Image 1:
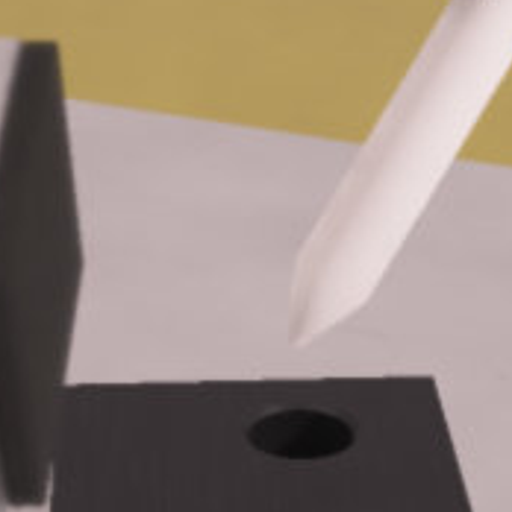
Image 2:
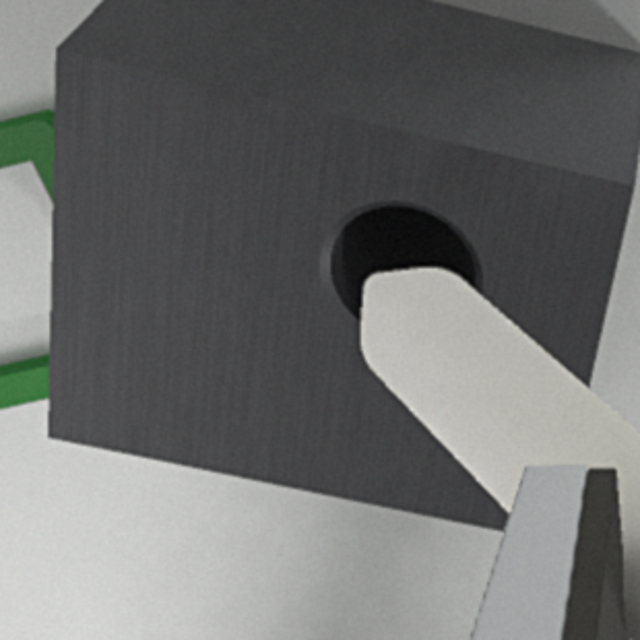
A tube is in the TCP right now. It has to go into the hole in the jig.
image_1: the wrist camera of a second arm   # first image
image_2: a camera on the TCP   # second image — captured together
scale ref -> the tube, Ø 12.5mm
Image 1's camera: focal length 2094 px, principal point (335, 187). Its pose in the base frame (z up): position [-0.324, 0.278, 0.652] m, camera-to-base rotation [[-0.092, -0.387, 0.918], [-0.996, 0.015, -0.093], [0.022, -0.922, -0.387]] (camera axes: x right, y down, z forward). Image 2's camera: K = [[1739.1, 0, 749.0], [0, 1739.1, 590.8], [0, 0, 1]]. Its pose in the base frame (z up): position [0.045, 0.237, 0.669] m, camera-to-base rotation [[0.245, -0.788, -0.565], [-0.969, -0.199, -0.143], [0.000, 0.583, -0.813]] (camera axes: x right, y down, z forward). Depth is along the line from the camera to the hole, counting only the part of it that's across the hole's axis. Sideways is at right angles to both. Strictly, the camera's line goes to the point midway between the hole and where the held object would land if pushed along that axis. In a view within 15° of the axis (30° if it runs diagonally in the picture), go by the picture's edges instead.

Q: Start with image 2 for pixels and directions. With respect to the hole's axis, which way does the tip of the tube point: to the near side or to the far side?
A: far side
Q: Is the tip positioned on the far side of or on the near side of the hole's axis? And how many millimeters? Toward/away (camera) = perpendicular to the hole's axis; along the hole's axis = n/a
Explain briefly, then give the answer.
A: Image 2: tip at (378, 288), hole at (401, 277)
Image 1: tip at (293, 342), hole at (301, 429)
Let g be the gap along the axis, d the offset away from image 2's camera, and s the offset to the right in image 2
s ≈ -1.8 mm
In image 2 it looks 1.9 mm out along the axis: 0.46 g + 0.89 d + 0.01 s = 1.9
In image 1 it looks 13.3 mm out along the axis: 0.87 g - 0.49 d - 0.05 s = 13.3
Solving: g = 12.7 mm, d = -4.4 mm
Answer: 4.4 mm to the near side
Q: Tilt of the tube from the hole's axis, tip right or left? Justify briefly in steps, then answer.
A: Tip at (378, 288)
50 mm back along its center line: (607, 505)
If it were straight, that would be at (269, 567)
The difference has a component of 293.0 px right
At about 12.6 px/mm, that's 293.0 / 12.6 = 23.3 mm
Its tail end leans asin(23.3 / 50) = 28° that way, so its tip points left
Answer: left
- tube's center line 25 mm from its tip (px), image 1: (377, 203)
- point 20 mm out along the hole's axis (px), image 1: (303, 312)
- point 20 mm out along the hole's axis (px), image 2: (369, 364)
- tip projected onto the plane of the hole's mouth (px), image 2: (399, 236)
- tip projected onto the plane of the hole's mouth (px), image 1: (292, 415)
